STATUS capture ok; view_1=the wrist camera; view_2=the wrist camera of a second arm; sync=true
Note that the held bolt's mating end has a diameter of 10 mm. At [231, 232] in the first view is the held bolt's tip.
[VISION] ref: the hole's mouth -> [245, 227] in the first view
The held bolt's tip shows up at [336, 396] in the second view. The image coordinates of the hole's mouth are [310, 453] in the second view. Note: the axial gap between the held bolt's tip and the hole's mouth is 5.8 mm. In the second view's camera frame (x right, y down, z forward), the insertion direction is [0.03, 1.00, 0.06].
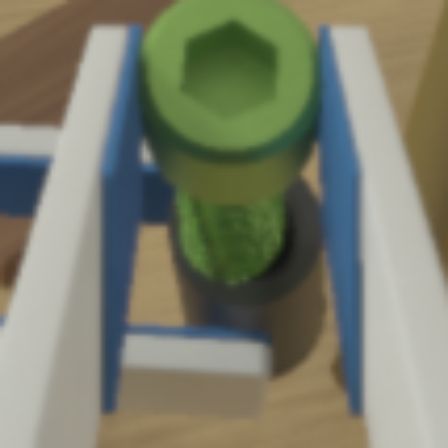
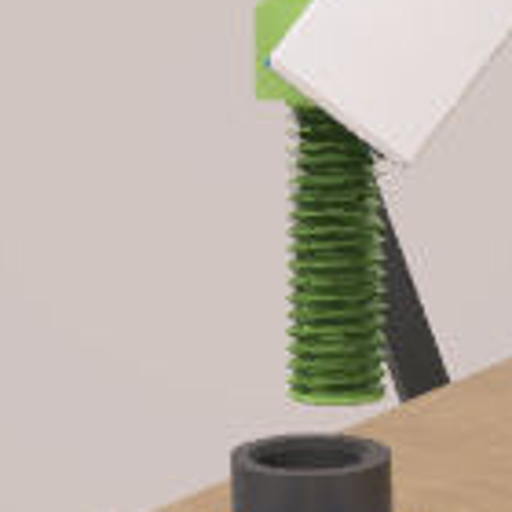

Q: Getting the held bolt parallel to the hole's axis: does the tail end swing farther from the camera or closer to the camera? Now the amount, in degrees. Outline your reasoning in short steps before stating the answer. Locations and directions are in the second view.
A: If it were straight, the held bolt would be seen about 77° from end-on
It's seen about 79° from end-on
Its tail end leans 79 - 77 = 2° farther from the camera, so its tip points closer to the camera
Answer: Closer, 2°

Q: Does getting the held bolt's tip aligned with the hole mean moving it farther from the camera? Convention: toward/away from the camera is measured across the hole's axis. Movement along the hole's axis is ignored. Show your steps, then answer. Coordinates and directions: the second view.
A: The second view: tip at [336, 396], hole at [310, 453]
The first view: tip at [231, 232], hole at [245, 227]
Let g be the gap along the axis, d the offset away from the second view's camera, and s the offset to the right in the second view
s ≈ 2.7 mm
In the second view it looks 5.3 mm out along the axis: 0.97 g + 0.26 d = 5.3
In the first view it looks -1.4 mm across the axis (right is positive): 0.99 d - 0.15 s = -1.4
Solving: g = 5.7 mm, d = -1.0 mm
Answer: Yes

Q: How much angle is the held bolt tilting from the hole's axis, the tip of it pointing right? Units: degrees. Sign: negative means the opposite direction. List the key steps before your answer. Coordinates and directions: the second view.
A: Tip at [336, 396]
20 mm back along its center line: [334, 191]
If it were straight, that would be at [331, 191]
The difference has a component of 3.0 px right
At about 10.36 px/mm, that's 3.0 / 10.36 = 0.3 mm
Its tail end leans asin(0.3 / 20) = 1° that way, so its tip points left
Answer: -1

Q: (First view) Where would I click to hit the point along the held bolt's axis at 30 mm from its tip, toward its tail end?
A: [230, 111]

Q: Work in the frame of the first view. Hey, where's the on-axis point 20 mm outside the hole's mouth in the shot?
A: [236, 148]

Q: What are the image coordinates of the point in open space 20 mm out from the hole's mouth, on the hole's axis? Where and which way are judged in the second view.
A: [305, 250]

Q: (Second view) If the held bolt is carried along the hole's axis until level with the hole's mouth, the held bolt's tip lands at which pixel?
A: [338, 455]

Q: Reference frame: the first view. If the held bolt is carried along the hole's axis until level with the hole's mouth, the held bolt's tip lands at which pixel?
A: [233, 253]

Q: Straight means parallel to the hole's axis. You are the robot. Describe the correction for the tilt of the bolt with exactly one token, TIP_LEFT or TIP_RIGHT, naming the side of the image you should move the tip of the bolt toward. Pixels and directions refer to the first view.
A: TIP_RIGHT

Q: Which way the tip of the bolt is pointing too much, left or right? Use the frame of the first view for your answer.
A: It points too much to the left.
